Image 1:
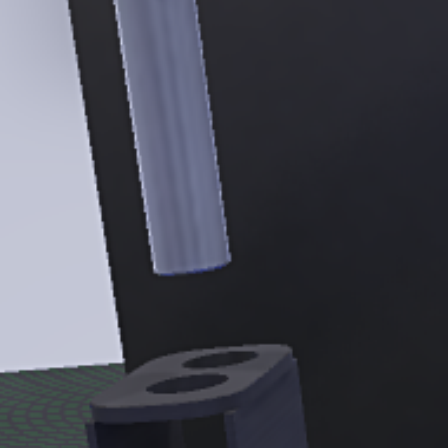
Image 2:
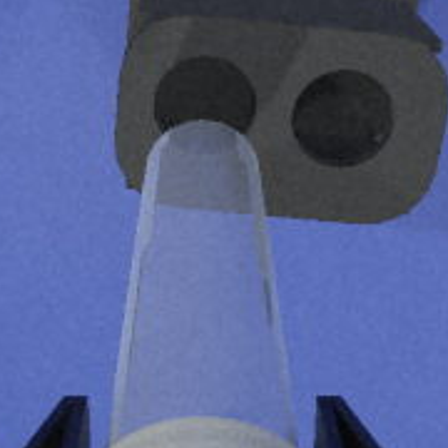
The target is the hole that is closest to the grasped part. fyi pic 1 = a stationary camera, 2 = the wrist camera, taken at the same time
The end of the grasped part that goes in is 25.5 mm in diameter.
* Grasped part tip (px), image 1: x=192, y=269
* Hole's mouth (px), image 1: x=220, y=359
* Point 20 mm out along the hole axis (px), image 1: x=212, y=300
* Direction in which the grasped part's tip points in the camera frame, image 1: [0.14, 0.95, 0.27]
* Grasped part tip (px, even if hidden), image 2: x=202, y=171
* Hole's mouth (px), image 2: x=204, y=106
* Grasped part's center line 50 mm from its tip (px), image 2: x=202, y=278
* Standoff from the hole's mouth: 31.2 mm
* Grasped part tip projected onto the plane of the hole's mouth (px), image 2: x=202, y=125
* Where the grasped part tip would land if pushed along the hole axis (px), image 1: x=205, y=360
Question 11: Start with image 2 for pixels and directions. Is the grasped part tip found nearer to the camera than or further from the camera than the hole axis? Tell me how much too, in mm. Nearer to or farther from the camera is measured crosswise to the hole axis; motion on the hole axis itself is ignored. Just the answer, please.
Further, 5.2 mm
